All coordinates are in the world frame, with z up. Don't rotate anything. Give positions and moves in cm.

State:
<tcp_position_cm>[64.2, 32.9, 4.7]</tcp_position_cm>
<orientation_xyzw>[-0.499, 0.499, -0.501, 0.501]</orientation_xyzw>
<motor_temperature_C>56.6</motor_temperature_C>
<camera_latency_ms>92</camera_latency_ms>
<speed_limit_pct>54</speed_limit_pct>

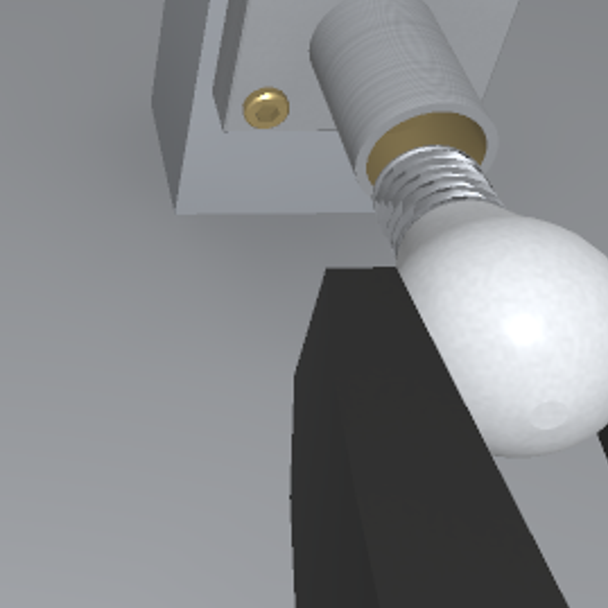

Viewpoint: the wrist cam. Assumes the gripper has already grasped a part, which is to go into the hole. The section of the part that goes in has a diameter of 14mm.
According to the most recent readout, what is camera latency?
92 ms
